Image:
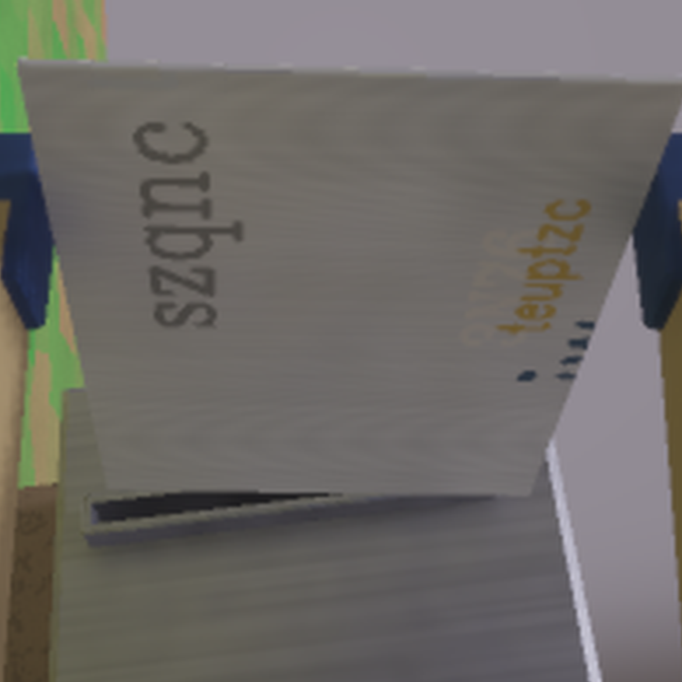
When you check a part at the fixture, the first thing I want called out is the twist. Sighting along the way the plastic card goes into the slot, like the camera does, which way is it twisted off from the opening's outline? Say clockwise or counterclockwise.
clockwise
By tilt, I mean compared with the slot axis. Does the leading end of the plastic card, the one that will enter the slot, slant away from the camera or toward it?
away
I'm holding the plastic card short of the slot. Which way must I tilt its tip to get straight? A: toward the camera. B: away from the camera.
A
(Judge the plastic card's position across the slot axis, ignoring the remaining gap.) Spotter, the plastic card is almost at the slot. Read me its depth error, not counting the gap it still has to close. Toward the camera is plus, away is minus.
+9.2 mm
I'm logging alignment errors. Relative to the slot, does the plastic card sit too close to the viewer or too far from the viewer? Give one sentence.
It sits too close to the viewer.
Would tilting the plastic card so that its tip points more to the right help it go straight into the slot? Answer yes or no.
yes
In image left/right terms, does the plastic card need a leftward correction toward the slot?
Yes
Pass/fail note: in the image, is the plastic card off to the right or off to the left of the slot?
Off to the right
